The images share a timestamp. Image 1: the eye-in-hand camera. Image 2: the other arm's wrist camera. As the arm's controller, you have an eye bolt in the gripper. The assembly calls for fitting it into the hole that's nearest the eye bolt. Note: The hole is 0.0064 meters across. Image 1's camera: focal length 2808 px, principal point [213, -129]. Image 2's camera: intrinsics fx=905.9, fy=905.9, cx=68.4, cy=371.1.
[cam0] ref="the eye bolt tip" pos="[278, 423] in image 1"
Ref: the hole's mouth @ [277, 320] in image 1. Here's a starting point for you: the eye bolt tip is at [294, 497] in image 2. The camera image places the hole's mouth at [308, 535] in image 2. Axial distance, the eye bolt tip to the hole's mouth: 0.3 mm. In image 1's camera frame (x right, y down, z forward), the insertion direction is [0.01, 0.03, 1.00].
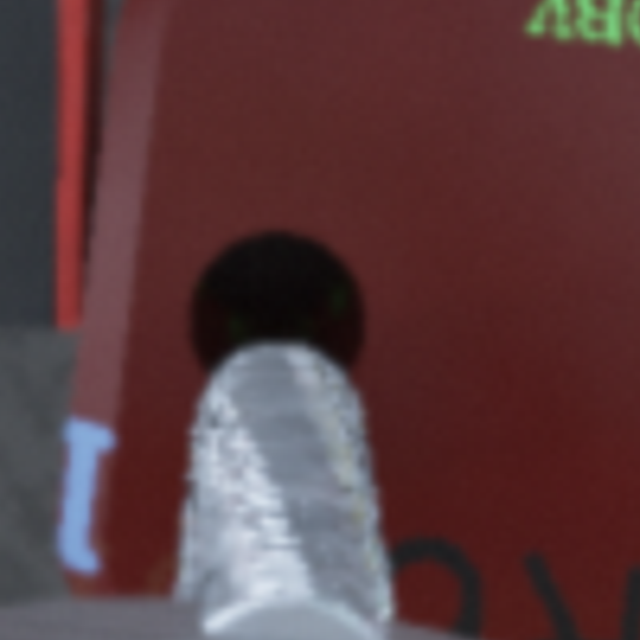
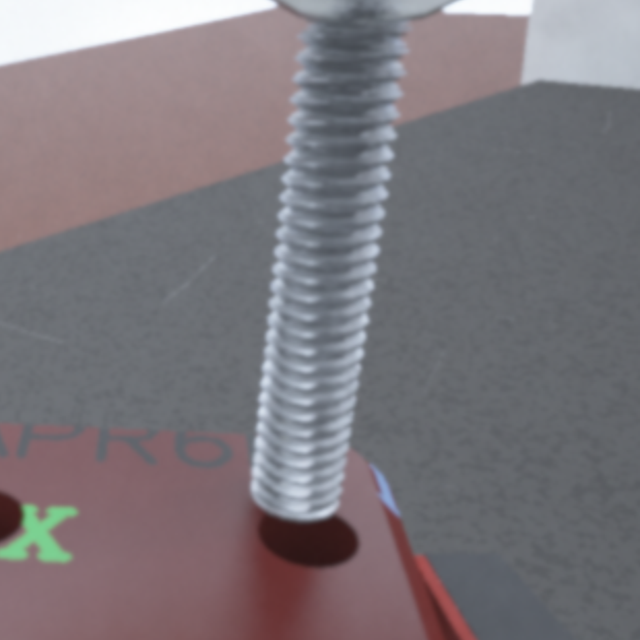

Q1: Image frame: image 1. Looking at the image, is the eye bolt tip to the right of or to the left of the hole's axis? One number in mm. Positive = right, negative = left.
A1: 0
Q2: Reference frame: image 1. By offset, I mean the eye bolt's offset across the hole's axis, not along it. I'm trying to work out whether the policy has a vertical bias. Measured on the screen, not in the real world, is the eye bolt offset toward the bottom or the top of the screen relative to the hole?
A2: Bottom
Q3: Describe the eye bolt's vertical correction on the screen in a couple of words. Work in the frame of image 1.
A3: Move it up
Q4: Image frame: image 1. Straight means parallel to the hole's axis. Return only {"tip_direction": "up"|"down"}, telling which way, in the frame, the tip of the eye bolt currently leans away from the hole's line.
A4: {"tip_direction": "up"}
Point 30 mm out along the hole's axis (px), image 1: [291, 473]
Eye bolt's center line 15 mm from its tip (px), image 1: [281, 526]
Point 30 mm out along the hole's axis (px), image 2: [380, 45]
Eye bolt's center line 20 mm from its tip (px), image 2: [331, 209]
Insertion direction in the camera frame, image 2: [0.01, 0.88, 0.48]
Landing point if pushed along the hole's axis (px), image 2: [293, 501]
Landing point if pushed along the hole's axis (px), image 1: [278, 421]
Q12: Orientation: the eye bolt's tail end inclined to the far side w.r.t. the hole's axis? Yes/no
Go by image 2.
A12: Yes
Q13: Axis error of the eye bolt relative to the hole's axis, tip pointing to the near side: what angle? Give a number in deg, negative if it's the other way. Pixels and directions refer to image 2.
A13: 3
